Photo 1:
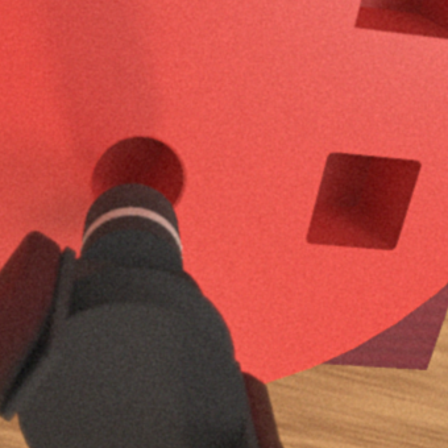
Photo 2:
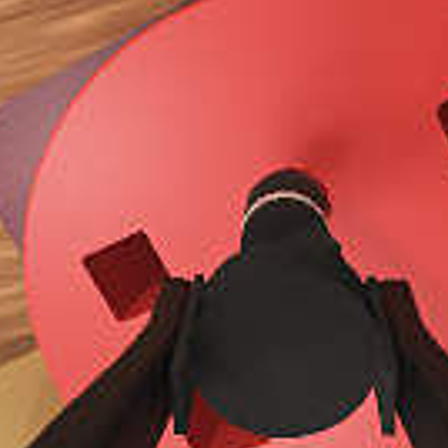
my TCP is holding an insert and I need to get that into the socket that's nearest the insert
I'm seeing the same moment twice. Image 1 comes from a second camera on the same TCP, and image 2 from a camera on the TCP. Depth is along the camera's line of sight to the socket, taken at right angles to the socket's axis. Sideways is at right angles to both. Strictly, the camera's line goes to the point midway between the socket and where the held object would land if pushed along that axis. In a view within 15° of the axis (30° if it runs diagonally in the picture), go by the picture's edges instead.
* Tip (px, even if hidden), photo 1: [131, 227]
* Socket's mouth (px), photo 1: [138, 182]
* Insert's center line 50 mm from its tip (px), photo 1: [130, 333]
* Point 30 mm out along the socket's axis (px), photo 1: [162, 242]
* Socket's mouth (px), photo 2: [291, 207]
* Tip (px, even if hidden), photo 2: [284, 209]
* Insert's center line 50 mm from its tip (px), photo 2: [284, 296]
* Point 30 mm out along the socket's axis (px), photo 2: [268, 250]
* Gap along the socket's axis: 15 mm
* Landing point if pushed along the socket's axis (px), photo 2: [295, 189]
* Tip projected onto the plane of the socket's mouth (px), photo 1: [120, 197]
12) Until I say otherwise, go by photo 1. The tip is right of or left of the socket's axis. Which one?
Left
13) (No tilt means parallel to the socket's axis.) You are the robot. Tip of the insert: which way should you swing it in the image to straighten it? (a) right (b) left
b
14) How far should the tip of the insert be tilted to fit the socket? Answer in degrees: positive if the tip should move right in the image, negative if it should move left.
-6°
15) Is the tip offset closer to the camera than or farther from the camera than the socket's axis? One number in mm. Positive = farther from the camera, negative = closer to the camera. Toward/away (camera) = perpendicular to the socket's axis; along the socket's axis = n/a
2
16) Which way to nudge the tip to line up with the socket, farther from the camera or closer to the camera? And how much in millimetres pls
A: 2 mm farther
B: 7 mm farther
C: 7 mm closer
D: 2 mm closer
D
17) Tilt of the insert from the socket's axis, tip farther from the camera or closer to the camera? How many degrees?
Farther, 8°
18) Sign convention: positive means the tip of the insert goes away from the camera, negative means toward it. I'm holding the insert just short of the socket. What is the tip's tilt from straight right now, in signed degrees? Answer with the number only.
8
